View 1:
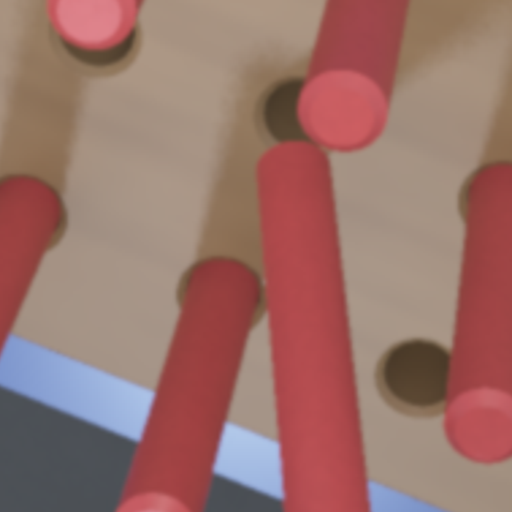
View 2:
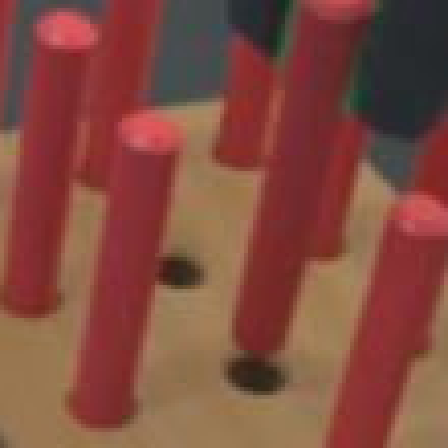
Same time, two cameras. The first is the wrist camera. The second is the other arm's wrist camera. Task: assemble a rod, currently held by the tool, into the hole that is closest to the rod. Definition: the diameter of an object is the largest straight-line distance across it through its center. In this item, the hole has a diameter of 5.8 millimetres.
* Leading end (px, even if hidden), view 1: (292, 160)
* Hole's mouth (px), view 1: (300, 119)
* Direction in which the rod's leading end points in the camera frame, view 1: [-0.09, -0.61, 0.79]
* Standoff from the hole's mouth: 4.7 mm
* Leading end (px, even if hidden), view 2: (258, 336)
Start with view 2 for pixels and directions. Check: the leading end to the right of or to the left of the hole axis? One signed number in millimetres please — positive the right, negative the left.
-0.6
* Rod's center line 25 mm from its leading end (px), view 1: (319, 433)
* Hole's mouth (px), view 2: (255, 370)
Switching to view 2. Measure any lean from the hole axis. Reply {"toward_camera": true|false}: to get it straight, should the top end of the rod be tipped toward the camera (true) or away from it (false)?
{"toward_camera": false}
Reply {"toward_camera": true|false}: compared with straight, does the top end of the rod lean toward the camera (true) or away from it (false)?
{"toward_camera": true}
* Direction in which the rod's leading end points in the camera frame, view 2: [0.05, 0.56, 0.83]
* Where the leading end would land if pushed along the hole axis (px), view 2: (248, 374)
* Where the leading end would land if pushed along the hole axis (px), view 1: (300, 132)
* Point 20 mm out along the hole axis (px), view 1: (266, 249)
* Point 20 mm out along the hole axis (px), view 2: (296, 201)
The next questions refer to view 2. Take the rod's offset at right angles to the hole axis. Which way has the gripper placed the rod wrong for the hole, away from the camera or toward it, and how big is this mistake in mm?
Toward the camera, 0.9 mm.
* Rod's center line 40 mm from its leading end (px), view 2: (319, 75)
